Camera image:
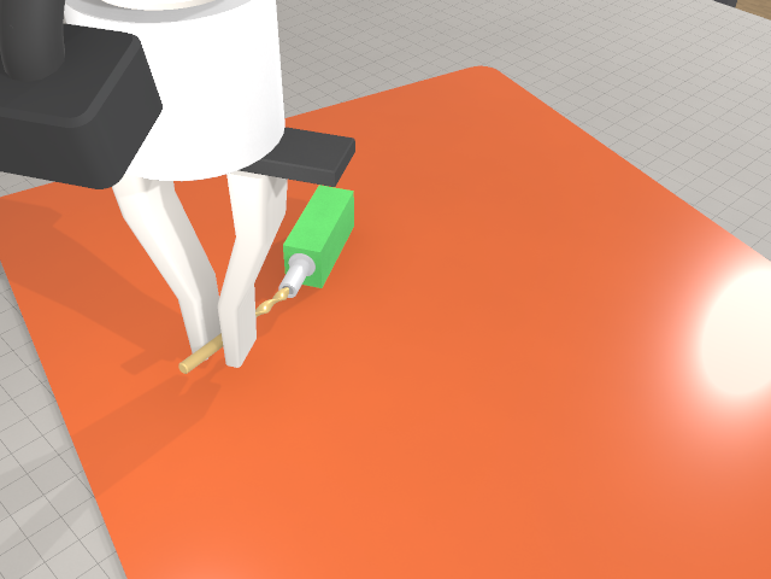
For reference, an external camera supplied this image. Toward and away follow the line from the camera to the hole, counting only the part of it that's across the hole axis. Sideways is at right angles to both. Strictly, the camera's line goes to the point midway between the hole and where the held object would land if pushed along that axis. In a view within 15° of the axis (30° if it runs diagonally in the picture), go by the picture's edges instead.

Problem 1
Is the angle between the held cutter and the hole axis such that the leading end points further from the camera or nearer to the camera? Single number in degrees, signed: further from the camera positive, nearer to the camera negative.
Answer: 1.4

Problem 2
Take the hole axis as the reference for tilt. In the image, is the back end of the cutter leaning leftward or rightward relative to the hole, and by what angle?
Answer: Leftward, 17.6°
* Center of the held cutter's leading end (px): [287, 291]
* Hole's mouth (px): [287, 290]
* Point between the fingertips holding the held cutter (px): [225, 346]
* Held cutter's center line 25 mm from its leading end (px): [250, 318]
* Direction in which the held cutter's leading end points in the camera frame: [0.52, -0.44, 0.74]
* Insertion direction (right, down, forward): [0.28, -0.63, 0.72]

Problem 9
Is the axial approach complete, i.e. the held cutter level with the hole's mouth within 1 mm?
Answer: Yes
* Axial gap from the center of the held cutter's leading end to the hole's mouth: 0.6 mm
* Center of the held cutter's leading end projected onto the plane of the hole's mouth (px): [287, 290]
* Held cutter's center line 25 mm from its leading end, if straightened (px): [265, 330]
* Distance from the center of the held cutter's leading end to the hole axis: 0.0 mm
